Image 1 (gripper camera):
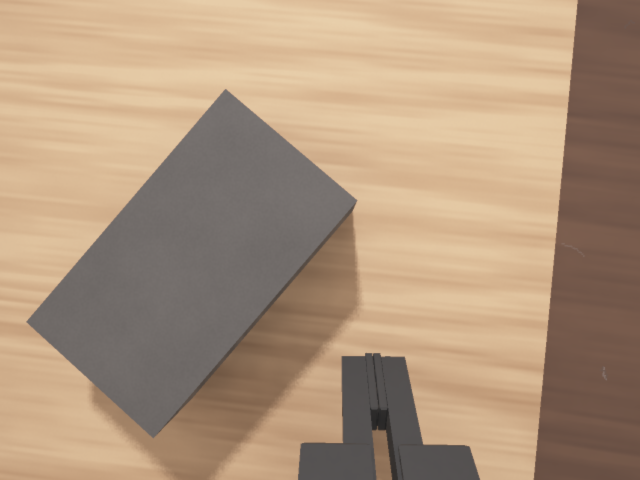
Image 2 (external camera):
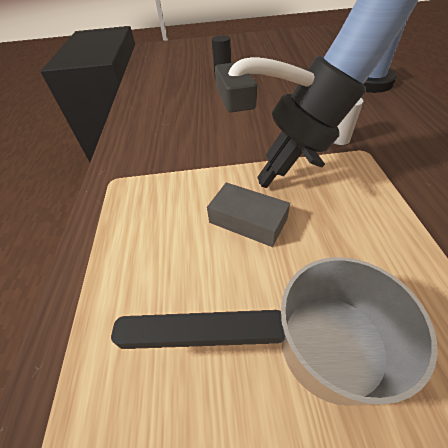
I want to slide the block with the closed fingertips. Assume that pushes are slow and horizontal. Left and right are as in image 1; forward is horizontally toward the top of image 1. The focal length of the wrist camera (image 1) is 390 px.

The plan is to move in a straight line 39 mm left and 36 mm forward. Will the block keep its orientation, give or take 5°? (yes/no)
no

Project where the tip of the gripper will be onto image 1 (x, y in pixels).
[258, 255]
